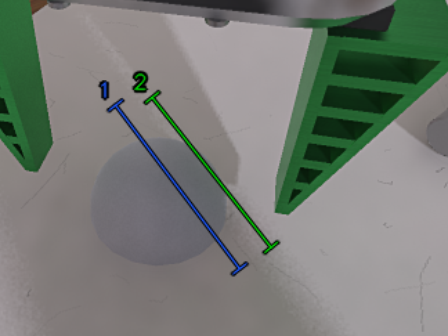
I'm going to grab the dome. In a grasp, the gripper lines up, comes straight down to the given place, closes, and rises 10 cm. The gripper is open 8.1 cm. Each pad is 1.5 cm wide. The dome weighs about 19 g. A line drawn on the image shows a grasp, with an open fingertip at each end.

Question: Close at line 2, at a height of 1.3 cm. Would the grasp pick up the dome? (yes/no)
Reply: no
